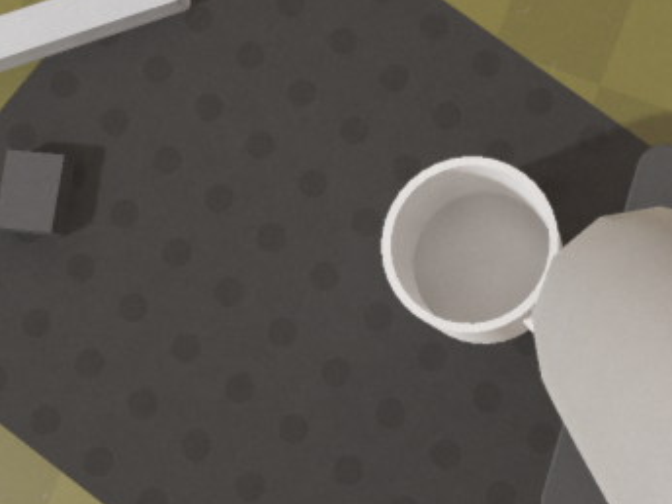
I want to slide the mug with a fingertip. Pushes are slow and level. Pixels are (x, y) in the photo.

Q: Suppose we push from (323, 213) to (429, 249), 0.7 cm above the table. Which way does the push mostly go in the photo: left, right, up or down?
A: right

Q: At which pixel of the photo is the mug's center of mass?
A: (488, 265)

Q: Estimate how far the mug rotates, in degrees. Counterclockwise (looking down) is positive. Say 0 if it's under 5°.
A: 0
